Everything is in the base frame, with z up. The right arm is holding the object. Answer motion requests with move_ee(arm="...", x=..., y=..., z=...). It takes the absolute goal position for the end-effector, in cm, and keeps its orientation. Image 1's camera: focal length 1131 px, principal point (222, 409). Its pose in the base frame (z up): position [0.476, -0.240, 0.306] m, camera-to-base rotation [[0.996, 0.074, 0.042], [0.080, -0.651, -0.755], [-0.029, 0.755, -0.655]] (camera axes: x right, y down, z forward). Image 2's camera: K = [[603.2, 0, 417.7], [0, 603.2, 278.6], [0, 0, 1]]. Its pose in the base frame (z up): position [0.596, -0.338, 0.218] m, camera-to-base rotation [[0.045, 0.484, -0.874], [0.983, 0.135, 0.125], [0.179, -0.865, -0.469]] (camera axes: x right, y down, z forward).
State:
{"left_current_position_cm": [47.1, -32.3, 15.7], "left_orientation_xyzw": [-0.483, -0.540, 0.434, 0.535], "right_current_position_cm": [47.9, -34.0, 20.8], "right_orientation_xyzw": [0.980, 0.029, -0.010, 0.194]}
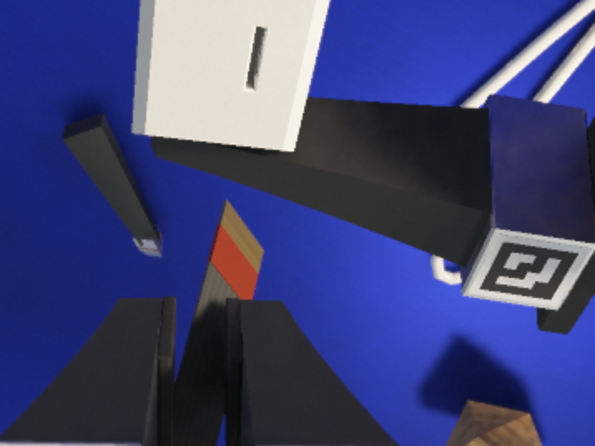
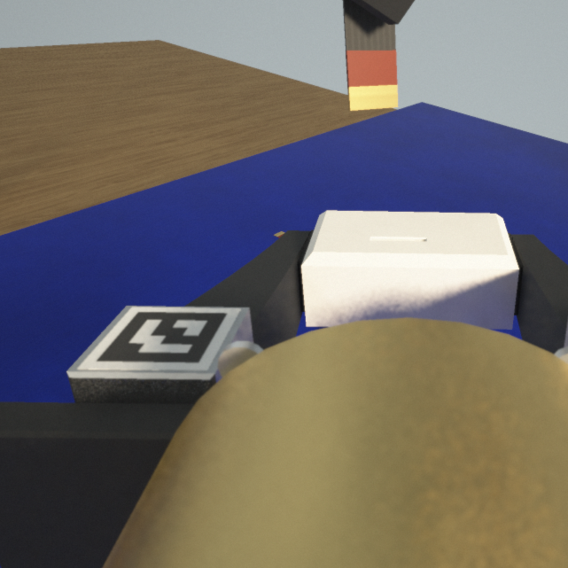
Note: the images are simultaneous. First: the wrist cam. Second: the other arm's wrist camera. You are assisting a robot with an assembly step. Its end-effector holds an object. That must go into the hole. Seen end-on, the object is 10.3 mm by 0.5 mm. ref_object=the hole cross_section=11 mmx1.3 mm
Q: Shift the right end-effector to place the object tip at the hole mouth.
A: move_ee(arm="right", x=47.9, y=-33.1, z=18.3)

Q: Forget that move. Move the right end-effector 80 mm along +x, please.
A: move_ee(arm="right", x=55.9, y=-34.0, z=20.8)
